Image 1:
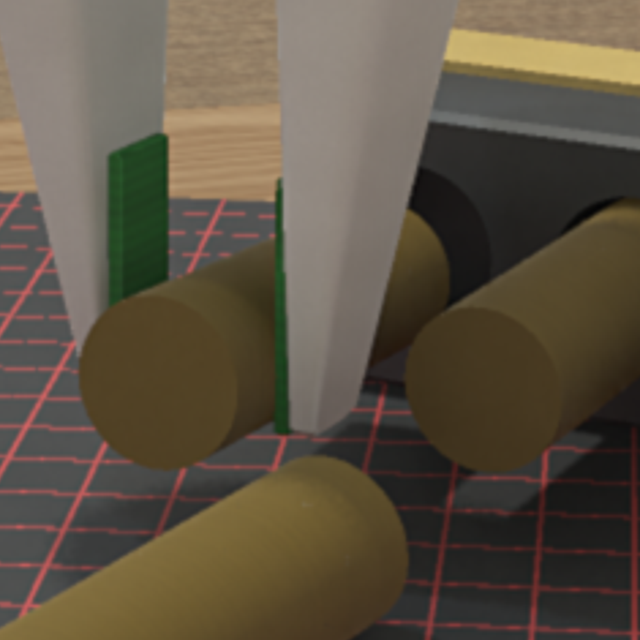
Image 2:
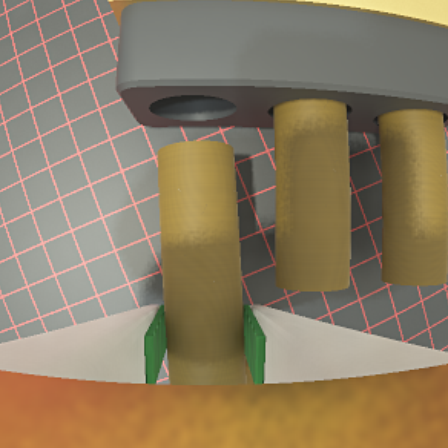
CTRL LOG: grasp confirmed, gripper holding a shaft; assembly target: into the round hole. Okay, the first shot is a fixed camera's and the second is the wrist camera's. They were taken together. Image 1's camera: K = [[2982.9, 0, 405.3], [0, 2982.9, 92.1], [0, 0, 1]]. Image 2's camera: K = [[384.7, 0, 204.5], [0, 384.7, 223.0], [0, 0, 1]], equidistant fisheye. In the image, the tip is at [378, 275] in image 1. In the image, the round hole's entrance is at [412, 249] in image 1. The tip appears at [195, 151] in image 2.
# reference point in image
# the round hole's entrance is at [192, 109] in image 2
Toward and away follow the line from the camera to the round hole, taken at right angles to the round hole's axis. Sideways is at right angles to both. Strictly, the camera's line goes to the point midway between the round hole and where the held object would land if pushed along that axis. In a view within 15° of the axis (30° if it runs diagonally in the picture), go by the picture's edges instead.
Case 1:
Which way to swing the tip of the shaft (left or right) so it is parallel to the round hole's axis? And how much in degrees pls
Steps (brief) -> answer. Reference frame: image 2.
Tip at [195, 151]
50 mm back along its center line: [203, 298]
If it were straight, that would be at [195, 296]
The difference has a component of 7.4 px right
At about 2.94 px/mm, that's 7.4 / 2.94 = 2.5 mm
Its rear end leans asin(2.5 / 50) = 3° that way, so its tip points left
So: 3° right

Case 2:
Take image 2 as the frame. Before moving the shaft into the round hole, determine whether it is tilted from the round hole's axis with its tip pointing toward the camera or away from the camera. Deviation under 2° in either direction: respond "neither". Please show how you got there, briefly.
If it were straight, the shaft would be seen about 79° from end-on
It's seen about 75° from end-on
Its rear end leans 79 - 75 = 4° toward the camera, so its tip points away from the camera
So: Away

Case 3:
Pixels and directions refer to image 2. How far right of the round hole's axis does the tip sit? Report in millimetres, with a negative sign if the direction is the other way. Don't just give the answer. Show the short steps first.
Tip at [195, 151], round hole at [192, 109]
Gap along the axis ≈ 15.2 mm
Pushed straight in, it lands at [195, 109]
Its miss has a component of 2.9 px right
Scale that way ≈ 2.85 px/mm
Offset = 2.9 / 2.85 = 1.0 mm
So: +1.0
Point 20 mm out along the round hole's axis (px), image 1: [361, 278]
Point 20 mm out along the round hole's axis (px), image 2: [192, 165]
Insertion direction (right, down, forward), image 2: [0.00, -1.00, 0.00]
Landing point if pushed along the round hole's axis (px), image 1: [417, 253]

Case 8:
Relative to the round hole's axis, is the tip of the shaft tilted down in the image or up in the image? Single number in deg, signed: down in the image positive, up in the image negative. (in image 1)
+2

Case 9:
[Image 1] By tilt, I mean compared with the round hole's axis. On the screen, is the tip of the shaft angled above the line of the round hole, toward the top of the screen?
No
